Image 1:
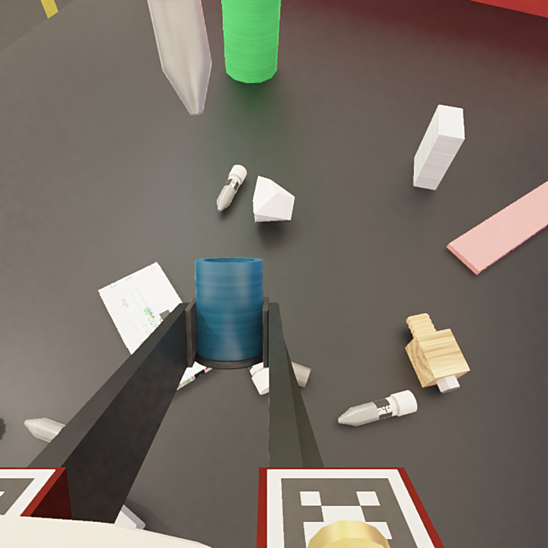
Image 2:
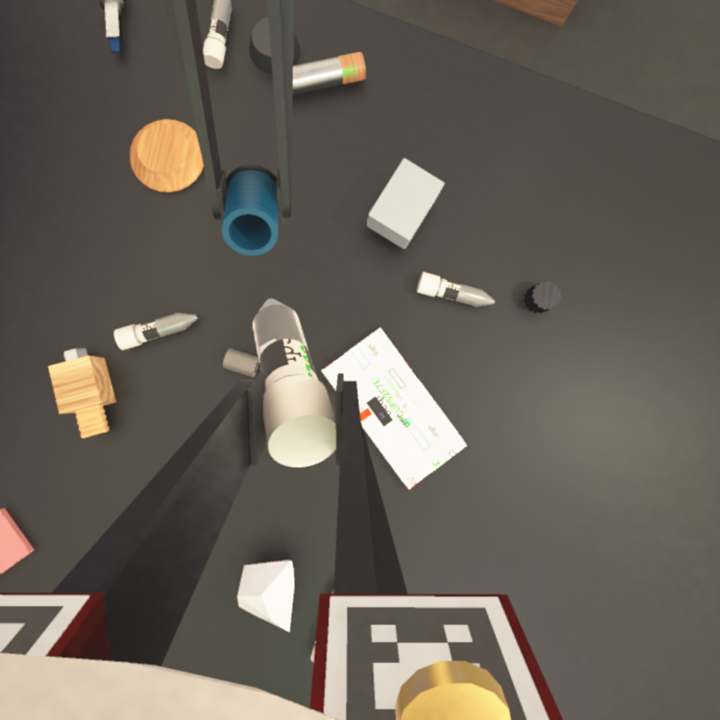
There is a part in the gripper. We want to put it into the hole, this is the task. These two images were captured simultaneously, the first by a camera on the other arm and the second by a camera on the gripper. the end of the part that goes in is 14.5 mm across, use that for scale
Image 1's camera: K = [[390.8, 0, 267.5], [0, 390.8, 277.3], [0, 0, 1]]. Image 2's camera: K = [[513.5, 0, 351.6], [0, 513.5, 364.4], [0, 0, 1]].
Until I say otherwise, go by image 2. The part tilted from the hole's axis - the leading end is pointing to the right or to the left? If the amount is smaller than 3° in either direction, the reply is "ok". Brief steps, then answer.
Leading end at (270, 303)
50 mm back along its center line: (294, 401)
If it were straight, that would be at (267, 425)
The difference has a component of 25.0 px to the right
At about 3.81 px/mm, that's 25.0 / 3.81 = 6.6 mm
Its tail end leans asin(6.6 / 50) = 8° that way, so its leading end points to the left
Answer: left

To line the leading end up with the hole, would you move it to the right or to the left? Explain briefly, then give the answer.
Leading end at (270, 303), hole at (250, 232)
Gap along the axis ≈ 44.1 mm
Pushed straight in, it lands at (273, 229)
Its miss has a component of 22.8 px to the right
Scale that way ≈ 2.6 px/mm
Offset = 22.8 / 2.6 = 8.8 mm
Answer: left

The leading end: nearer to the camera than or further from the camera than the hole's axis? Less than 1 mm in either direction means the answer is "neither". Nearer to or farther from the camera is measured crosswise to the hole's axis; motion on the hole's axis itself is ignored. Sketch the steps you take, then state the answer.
Image 2: leading end at (270, 303), hole at (250, 232)
Image 1: leading end at (196, 114), hole at (229, 259)
Let g be the gap along the axis, d the offset away from image 2's camera, and s the offset to the right in image 2
s ≈ 8.8 mm
In image 2 it looks 21.9 mm out along the axis: 0.55 g + 0.83 d - 0.03 s = 21.9
In image 1 it looks 43.9 mm out along the axis: 1.0 g + 0.08 d + 0.02 s = 43.9
Solving: g = 43.9 mm, d = -2.4 mm
Answer: nearer

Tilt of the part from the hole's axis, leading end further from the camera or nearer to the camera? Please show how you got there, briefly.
If it were straight, the part would be seen about 41° from end-on
It's seen about 31° from end-on
Its tail end leans 41 - 31 = 10° nearer to the camera, so its leading end points further from the camera
Answer: further
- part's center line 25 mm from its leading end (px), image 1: (178, 19)
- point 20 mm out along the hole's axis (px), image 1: (228, 196)
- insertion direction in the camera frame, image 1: [0.00, 0.99, 0.13]
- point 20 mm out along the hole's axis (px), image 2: (247, 263)
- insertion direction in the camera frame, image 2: [-0.09, -0.74, 0.67]
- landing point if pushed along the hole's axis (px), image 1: (200, 260)
